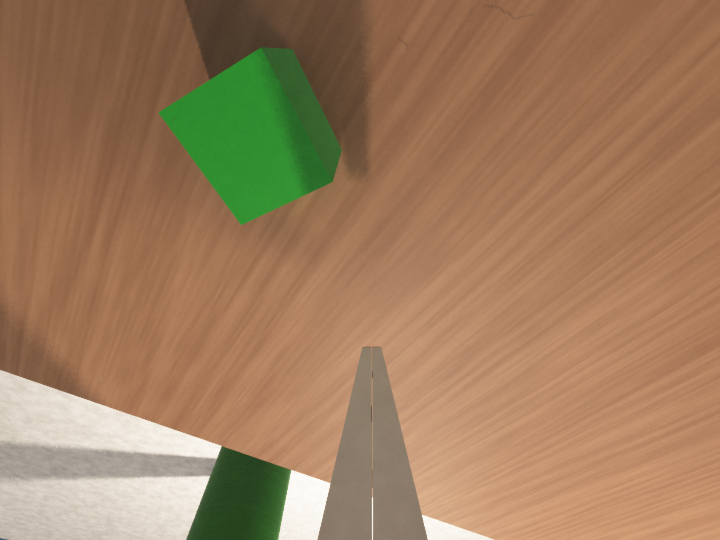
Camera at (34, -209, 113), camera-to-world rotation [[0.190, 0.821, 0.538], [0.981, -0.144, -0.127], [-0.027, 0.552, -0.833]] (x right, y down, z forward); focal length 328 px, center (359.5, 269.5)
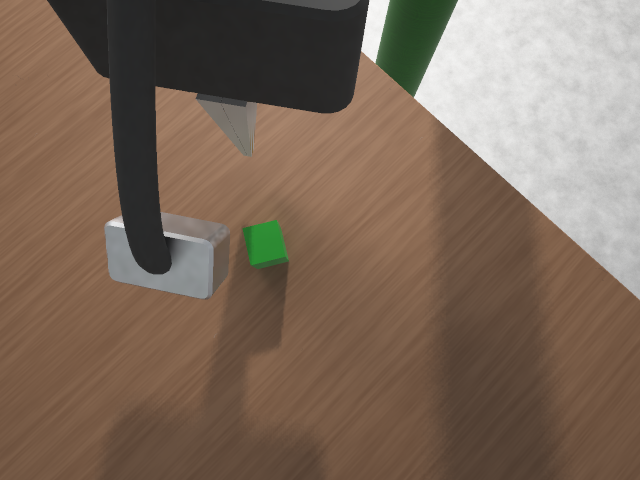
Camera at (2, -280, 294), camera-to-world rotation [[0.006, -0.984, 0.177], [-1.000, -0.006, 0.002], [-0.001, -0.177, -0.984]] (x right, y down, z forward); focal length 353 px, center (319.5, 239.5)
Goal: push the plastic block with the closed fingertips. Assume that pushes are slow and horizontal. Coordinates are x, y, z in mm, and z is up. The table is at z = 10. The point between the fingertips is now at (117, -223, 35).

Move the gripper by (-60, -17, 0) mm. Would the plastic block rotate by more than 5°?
Yes

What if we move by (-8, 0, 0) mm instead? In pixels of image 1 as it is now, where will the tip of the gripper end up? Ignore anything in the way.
(367, 333)

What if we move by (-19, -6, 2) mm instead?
(343, 315)

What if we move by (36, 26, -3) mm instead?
(450, 399)

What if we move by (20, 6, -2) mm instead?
(397, 379)

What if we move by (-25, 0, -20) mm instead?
(359, 259)
